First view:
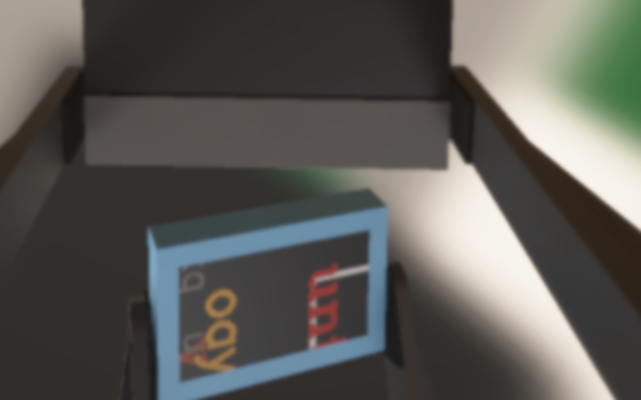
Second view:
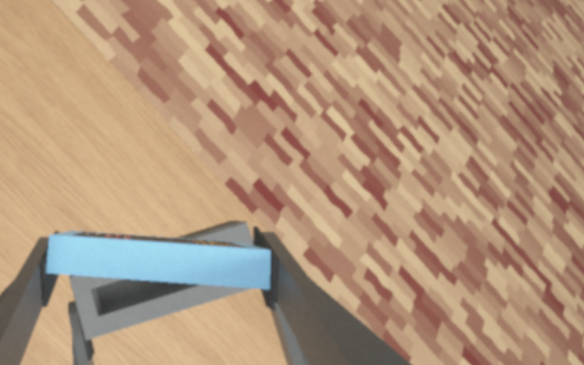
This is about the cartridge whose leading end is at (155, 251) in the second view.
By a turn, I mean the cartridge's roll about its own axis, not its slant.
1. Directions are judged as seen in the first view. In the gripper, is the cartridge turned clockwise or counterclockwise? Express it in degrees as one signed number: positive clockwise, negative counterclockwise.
-5

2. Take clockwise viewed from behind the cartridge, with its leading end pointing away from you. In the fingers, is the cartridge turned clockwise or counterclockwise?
clockwise

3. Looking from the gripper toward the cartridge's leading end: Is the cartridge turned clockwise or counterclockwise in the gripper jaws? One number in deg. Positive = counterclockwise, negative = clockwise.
-5
